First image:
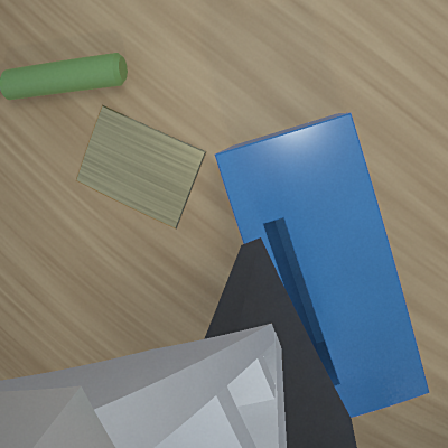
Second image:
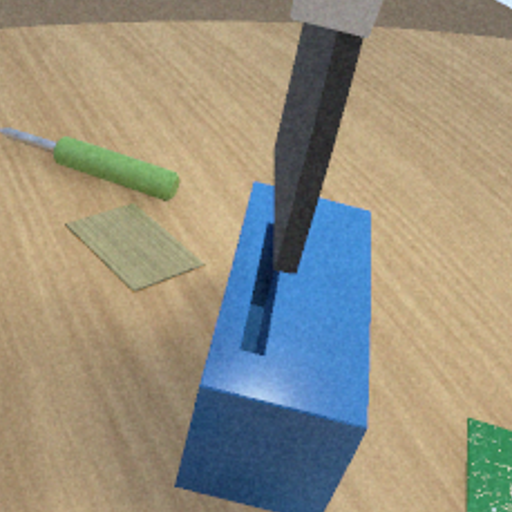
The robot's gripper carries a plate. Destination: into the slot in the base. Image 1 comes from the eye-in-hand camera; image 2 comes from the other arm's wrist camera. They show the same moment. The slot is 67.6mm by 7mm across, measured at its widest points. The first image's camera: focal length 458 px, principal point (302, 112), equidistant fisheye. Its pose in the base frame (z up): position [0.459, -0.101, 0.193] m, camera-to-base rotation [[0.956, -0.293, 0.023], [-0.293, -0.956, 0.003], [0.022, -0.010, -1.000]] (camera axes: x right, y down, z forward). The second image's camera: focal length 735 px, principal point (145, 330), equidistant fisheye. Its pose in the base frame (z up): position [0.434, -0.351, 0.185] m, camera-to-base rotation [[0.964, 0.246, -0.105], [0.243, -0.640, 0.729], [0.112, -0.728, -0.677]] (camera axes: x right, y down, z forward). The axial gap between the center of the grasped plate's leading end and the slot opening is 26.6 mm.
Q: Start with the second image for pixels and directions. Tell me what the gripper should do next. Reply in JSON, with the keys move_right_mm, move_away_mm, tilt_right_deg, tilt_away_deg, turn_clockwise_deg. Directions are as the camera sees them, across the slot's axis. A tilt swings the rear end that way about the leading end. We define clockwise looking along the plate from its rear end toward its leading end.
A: {"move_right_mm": 1.1, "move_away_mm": -2.7, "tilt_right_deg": 0, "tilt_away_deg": 0, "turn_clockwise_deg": 6}
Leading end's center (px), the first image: (299, 341)
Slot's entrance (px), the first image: (303, 311)
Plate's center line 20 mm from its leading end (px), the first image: (301, 377)
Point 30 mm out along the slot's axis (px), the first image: (306, 353)
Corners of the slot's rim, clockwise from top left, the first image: (263, 224), (283, 218), (340, 384), (321, 389)
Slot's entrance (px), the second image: (266, 280)
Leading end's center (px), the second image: (283, 205)
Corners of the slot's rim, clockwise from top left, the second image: (267, 221), (287, 226), (264, 355), (240, 349)
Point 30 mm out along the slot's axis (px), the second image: (288, 201)
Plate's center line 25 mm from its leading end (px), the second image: (302, 131)
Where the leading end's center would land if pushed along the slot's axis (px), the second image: (264, 275)
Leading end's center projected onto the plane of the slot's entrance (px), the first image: (298, 305)
